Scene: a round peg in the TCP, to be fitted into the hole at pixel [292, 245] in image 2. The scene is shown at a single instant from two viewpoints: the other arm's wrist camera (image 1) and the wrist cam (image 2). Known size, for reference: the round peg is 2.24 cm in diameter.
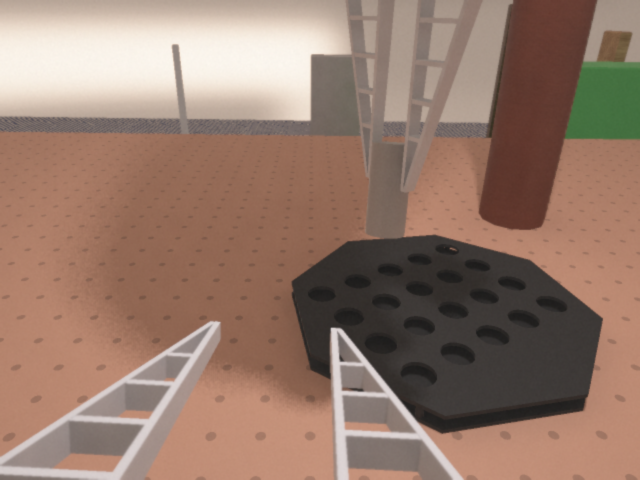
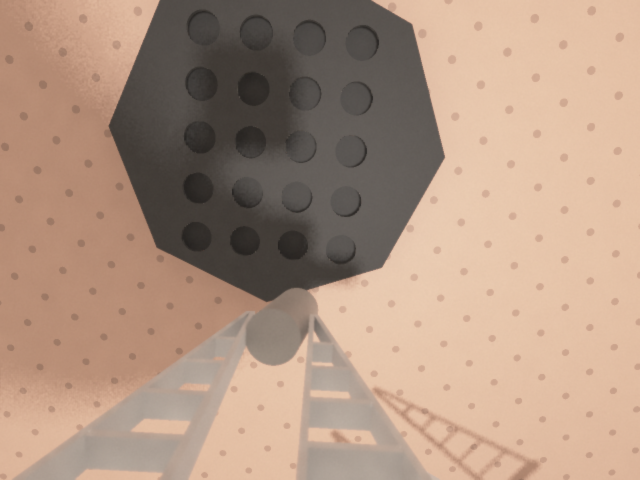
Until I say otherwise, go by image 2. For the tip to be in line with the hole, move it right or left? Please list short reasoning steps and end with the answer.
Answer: Tip at (297, 309), hole at (292, 245)
Gap along the axis ≈ 91.7 mm
Pushed straight in, it lands at (304, 265)
Its miss has a component of 11.8 px right
Scale that way ≈ 1.32 px/mm
Offset = 11.8 / 1.32 = 8.9 mm
So: left

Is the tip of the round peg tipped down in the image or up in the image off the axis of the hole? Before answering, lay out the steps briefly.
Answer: Tip at (297, 309)
50 mm back along its center line: (272, 336)
If it were straight, that would be at (288, 355)
The difference has a component of 17.5 px up in the image
At about 2.39 px/mm, that's 17.5 / 2.39 = 7.3 mm
Its back end leans asin(7.3 / 50) = 8° that way, so its tip points down in the image
So: down

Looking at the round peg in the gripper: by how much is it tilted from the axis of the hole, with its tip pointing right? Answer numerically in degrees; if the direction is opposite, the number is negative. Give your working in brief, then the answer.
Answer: Tip at (297, 309)
50 mm back along its center line: (272, 336)
If it were straight, that would be at (288, 355)
The difference has a component of 16.1 px left
At about 2.56 px/mm, that's 16.1 / 2.56 = 6.3 mm
Its back end leans asin(6.3 / 50) = 7° that way, so its tip points right
So: 7

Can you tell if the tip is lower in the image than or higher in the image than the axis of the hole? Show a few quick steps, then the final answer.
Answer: Tip at (297, 309), hole at (292, 245)
Gap along the axis ≈ 91.7 mm
Pushed straight in, it lands at (304, 265)
Its miss has a component of 20.3 px down in the image
Scale that way ≈ 1.29 px/mm
Offset = 20.3 / 1.29 = 15.7 mm
So: lower

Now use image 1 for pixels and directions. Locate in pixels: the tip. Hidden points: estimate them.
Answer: (384, 233)

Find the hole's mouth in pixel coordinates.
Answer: (380, 342)

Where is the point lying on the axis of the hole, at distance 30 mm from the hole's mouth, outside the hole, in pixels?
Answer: (384, 306)

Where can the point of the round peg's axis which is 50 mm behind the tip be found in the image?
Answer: (392, 144)

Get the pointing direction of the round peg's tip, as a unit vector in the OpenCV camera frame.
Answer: [-0.05, 0.96, 0.26]

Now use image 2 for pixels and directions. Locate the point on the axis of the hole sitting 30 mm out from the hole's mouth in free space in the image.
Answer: (289, 254)

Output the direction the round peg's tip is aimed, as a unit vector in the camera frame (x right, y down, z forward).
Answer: [0.13, -0.03, 0.99]

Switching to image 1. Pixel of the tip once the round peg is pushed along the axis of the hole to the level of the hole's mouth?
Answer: (373, 359)

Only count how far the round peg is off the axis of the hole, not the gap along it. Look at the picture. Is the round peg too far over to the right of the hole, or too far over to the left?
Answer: left

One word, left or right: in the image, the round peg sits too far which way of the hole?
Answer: left
